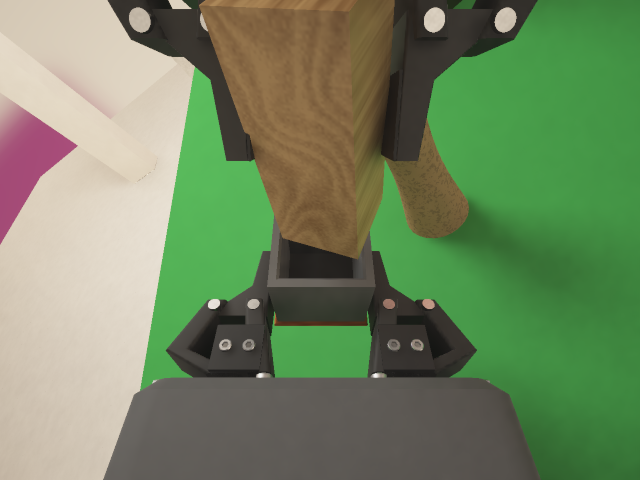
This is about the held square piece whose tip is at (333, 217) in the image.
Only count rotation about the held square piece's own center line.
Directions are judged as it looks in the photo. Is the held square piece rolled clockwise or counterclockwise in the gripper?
clockwise
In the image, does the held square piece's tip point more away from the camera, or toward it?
away
